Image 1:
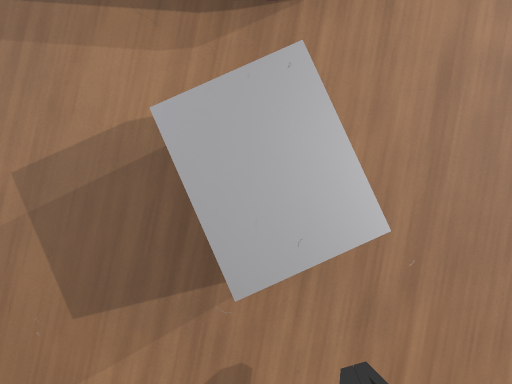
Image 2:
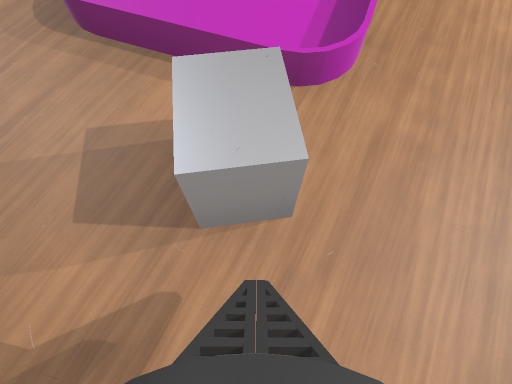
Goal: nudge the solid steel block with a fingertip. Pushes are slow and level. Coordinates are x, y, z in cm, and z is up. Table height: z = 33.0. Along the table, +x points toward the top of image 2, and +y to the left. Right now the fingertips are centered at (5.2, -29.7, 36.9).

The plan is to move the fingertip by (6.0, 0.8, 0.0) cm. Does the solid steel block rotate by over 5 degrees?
No

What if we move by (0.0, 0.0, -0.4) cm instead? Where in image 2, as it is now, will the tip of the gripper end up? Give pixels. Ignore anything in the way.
(256, 286)

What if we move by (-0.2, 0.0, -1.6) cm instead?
(256, 296)

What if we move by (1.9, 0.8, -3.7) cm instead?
(240, 260)

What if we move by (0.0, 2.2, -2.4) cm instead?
(210, 293)
